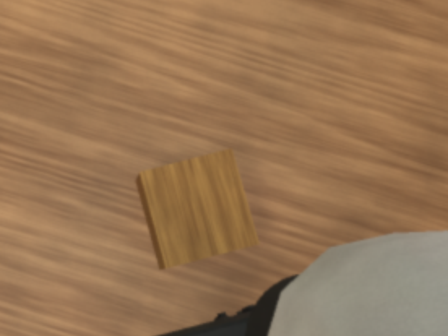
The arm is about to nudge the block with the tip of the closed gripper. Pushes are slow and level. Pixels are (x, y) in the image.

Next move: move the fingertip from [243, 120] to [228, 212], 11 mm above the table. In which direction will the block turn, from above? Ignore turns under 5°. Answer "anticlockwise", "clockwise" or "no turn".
clockwise
